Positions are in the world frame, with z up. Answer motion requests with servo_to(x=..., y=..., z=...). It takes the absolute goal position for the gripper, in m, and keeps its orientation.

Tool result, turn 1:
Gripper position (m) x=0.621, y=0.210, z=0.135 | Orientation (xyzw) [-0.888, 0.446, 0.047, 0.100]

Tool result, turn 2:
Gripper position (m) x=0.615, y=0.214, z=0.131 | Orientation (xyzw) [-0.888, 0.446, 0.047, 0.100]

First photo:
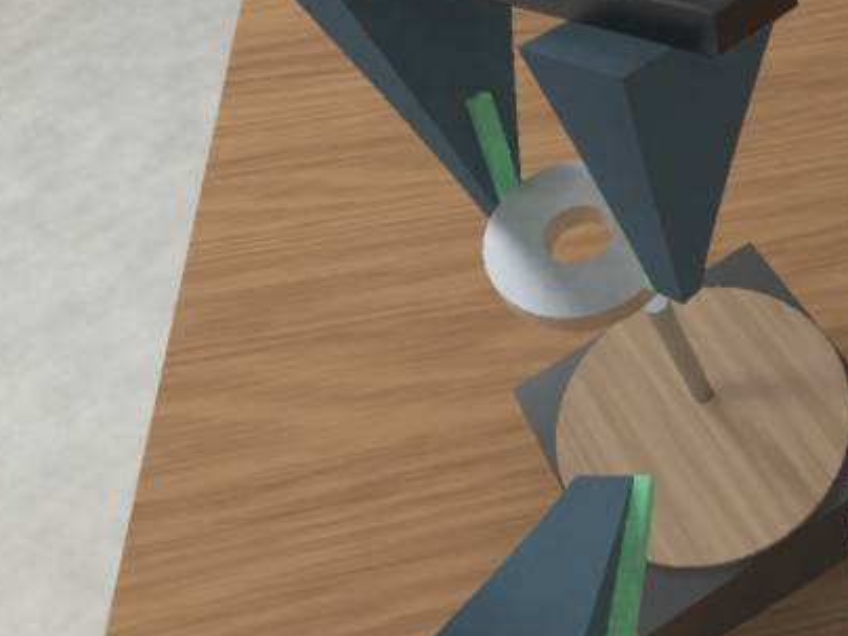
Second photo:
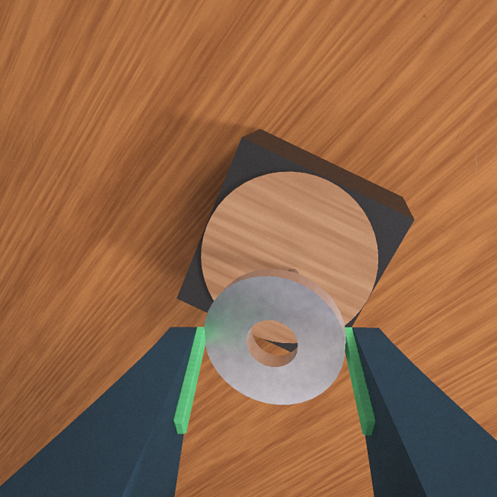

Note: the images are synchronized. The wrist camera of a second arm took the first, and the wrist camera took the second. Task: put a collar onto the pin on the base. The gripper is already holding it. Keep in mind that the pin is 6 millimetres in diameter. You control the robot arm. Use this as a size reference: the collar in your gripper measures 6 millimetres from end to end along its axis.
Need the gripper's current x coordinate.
0.615
